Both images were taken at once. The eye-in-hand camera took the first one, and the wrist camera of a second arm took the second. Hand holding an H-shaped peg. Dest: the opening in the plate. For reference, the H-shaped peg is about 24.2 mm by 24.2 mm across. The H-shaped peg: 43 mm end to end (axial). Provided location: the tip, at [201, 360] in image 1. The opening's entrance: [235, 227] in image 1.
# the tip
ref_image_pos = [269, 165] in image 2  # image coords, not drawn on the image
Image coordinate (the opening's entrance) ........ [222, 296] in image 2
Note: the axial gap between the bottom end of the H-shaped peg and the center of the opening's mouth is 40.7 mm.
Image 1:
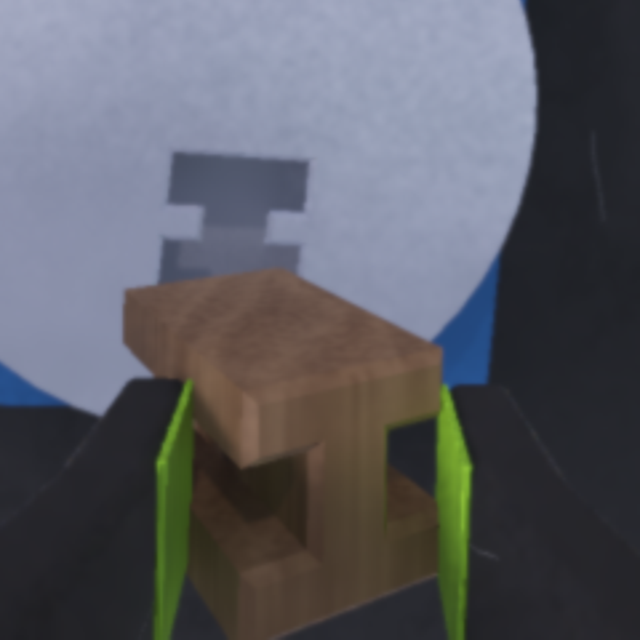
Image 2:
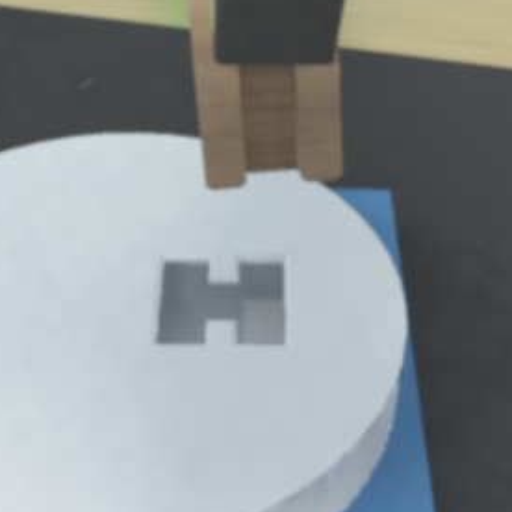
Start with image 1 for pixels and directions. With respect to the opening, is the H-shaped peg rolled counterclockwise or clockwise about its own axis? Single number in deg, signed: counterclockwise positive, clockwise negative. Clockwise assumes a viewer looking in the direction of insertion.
5

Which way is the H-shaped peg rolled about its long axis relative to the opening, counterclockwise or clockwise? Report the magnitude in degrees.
Counterclockwise, 5°

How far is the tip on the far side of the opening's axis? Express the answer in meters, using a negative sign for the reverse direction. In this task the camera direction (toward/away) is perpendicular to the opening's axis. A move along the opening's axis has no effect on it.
0.0063

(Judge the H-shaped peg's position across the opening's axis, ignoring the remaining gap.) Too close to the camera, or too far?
Too far.

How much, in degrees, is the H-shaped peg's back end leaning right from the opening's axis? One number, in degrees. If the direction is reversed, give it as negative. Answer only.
18

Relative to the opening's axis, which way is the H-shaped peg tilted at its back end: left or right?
Right

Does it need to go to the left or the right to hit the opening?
right
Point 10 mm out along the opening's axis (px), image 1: [240, 241]
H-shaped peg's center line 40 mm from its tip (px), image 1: [340, 481]
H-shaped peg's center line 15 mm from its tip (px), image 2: [263, 86]
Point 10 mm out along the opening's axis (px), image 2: [221, 262]
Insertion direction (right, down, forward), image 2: [-0.03, 0.70, 0.71]
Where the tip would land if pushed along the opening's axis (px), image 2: [265, 321]
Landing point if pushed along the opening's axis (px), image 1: [190, 274]
